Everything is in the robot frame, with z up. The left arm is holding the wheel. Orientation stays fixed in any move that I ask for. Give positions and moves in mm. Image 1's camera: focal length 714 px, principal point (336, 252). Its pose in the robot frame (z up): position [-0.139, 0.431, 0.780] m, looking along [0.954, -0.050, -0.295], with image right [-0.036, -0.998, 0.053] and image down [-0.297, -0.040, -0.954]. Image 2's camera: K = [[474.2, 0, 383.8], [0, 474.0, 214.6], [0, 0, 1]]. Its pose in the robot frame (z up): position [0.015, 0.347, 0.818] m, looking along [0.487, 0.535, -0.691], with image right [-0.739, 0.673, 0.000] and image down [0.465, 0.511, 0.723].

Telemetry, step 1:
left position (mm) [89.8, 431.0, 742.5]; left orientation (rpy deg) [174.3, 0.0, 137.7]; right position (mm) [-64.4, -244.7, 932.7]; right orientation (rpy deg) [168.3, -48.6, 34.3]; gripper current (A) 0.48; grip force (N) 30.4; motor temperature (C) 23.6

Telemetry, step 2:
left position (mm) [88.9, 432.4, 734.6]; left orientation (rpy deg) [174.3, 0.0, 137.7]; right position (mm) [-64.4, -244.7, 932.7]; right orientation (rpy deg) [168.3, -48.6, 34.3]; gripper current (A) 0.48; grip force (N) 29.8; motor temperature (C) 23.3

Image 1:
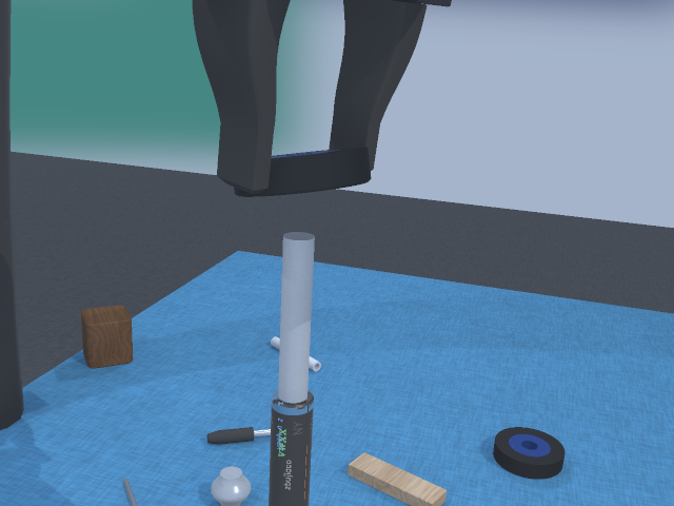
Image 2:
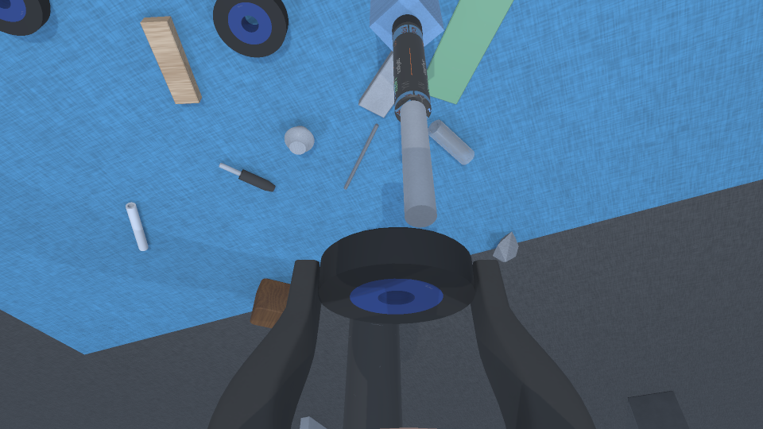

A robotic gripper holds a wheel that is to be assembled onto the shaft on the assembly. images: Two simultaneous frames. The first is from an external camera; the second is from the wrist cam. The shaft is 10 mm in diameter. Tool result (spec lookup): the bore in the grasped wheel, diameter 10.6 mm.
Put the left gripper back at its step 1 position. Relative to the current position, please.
[0.9, -1.4, 7.9]
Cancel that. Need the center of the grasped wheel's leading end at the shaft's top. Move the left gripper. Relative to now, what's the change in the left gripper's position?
[-9.8, 0.7, -13.4]
